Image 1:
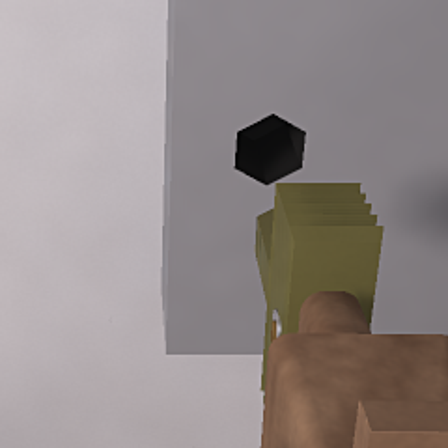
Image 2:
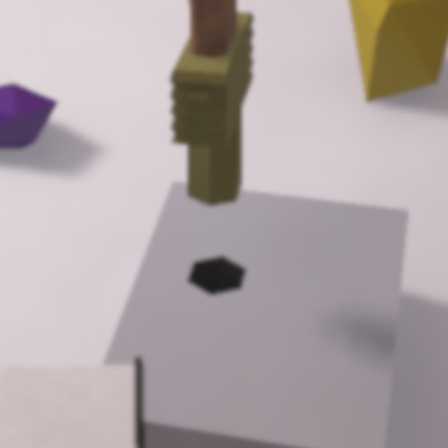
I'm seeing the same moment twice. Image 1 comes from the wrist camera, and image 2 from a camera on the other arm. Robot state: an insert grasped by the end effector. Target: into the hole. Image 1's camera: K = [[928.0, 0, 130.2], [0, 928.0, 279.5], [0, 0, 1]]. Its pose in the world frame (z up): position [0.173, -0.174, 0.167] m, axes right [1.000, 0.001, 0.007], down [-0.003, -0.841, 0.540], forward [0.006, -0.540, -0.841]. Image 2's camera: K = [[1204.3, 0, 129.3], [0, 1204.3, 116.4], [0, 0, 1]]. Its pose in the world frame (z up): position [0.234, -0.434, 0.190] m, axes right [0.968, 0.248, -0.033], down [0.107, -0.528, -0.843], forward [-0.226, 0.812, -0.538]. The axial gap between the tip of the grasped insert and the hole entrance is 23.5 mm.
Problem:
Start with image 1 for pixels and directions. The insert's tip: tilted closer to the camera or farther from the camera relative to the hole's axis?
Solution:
farther

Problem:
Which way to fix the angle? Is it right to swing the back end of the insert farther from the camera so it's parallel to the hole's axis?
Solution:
yes

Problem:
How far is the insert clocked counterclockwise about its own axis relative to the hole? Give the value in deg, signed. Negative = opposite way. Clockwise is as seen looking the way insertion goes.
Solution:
0.4

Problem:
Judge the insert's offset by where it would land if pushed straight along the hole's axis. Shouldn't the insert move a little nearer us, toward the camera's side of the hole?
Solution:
Yes

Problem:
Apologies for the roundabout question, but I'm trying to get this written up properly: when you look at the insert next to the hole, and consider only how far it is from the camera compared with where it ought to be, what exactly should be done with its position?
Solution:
Move it closer to the camera

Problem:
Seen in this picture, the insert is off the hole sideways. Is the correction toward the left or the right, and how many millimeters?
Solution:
Toward the right, 0.9 mm
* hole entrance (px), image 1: [269, 150]
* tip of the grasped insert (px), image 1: [288, 232]
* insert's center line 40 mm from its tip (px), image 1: [335, 384]
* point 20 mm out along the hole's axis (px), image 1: [287, 206]
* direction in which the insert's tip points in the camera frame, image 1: [0.02, -0.47, 0.88]
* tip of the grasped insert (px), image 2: [215, 192]
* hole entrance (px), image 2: [217, 275]
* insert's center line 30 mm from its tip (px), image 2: [214, 55]
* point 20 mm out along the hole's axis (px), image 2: [217, 199]
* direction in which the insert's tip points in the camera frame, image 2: [0.04, 0.89, 0.46]
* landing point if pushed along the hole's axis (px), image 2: [214, 282]
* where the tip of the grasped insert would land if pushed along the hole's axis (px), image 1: [268, 164]
